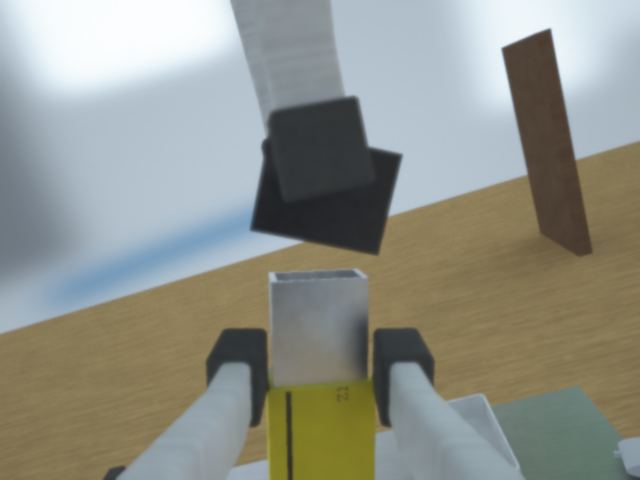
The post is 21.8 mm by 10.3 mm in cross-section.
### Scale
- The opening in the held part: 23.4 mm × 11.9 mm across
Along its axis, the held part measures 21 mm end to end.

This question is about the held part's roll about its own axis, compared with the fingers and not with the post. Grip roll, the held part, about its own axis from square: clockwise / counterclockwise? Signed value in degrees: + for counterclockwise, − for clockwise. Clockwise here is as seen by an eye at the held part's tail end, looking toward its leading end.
-3

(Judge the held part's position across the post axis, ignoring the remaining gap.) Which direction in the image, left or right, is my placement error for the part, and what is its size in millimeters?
Left, 0.9 mm

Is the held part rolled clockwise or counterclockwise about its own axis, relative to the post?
clockwise

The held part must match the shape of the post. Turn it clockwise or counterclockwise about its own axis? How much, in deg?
counterclockwise, 4 degrees

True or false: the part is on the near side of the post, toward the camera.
True

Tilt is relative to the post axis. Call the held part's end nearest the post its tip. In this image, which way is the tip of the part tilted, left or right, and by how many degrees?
Left, 13 degrees

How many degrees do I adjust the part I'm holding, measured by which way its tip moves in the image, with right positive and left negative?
13°

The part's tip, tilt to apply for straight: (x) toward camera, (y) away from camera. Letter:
x

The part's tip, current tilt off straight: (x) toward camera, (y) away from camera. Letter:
y

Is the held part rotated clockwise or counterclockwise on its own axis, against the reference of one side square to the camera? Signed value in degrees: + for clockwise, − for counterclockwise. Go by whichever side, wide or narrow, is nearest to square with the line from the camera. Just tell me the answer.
-6

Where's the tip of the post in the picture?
(317, 275)

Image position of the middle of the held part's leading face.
(312, 237)

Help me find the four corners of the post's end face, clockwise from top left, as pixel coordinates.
(268, 272), (357, 268), (368, 277), (271, 282)

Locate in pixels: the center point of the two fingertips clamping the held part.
(316, 196)

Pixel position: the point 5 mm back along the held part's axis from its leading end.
(317, 214)

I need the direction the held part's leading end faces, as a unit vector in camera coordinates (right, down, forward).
[-0.21, 0.96, 0.17]

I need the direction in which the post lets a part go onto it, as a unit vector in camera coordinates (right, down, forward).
[0.01, 0.99, 0.13]

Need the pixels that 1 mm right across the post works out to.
4.3

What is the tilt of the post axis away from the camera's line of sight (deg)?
78 degrees

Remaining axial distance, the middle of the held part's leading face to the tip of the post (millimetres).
9.7 mm

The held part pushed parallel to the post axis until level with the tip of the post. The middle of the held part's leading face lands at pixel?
(313, 281)

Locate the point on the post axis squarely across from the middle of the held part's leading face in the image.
(316, 233)
